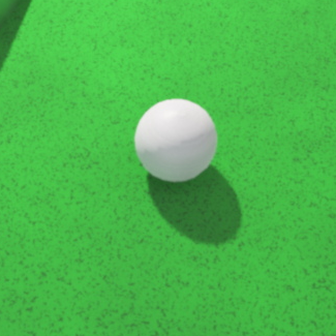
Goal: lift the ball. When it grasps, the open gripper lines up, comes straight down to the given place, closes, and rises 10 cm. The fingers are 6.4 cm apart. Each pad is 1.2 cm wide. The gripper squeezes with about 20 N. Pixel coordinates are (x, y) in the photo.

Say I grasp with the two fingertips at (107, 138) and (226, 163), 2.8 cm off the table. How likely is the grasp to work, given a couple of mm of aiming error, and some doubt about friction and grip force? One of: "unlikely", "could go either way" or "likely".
could go either way
